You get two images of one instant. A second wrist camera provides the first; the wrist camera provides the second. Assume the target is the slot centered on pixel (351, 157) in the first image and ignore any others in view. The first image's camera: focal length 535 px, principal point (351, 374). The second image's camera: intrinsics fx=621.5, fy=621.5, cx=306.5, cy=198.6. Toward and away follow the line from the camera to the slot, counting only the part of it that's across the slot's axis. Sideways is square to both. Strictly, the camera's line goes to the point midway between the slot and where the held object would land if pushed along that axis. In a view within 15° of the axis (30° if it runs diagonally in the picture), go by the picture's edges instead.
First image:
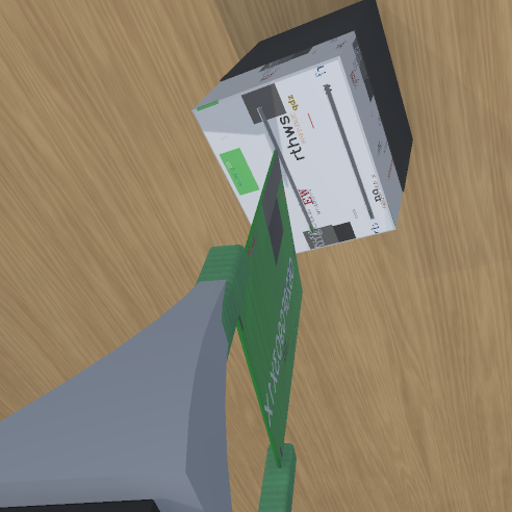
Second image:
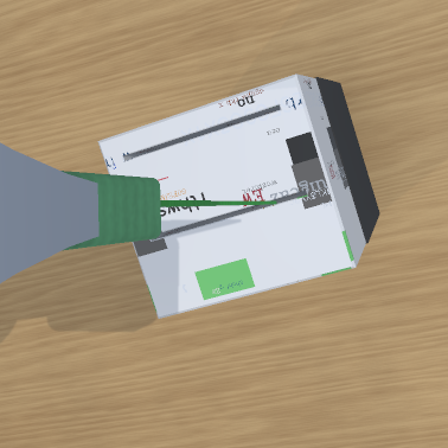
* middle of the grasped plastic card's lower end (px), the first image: (289, 227)
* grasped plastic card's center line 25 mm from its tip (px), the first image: (283, 263)
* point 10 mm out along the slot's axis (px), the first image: (347, 168)
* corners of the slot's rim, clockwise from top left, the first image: (324, 88), (328, 86), (373, 216), (370, 217)
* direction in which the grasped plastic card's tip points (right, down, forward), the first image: [0.00, -0.67, 0.74]
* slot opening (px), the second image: (199, 133)
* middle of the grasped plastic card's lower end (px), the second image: (173, 205)
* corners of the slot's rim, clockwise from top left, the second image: (124, 155), (276, 105), (278, 110), (126, 160)
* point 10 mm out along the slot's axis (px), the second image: (187, 135)
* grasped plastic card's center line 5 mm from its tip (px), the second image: (164, 205)
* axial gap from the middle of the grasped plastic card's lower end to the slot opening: 41.1 mm
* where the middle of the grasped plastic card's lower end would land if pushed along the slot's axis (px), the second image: (224, 184)
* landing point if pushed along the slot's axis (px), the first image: (313, 176)
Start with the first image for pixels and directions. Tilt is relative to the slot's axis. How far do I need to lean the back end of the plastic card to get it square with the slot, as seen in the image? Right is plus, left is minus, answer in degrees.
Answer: -7°
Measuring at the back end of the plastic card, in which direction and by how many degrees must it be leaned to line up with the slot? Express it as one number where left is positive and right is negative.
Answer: +7°
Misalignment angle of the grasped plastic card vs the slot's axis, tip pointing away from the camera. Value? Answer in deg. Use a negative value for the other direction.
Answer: 6
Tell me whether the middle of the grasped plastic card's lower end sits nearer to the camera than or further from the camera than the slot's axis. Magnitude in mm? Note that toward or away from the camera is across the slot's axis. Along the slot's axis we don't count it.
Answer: further, 14.0 mm
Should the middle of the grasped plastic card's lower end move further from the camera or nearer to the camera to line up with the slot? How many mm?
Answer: nearer, 14.0 mm
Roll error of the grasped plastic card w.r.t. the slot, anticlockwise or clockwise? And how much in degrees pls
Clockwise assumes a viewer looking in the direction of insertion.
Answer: clockwise, 14 deg
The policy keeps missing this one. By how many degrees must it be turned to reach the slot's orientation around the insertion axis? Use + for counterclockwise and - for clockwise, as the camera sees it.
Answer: 14°
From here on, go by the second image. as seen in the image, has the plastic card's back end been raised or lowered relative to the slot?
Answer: it's been raised.
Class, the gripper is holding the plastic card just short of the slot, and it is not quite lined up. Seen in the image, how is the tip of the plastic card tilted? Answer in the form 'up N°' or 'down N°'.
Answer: down 9°
